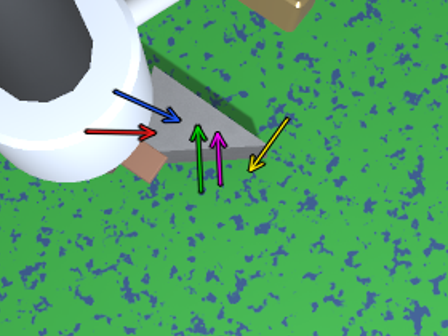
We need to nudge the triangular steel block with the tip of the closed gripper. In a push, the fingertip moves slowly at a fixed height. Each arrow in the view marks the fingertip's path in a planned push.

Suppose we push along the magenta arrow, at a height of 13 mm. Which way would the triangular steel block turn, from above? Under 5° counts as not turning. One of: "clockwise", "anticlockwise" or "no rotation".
anticlockwise
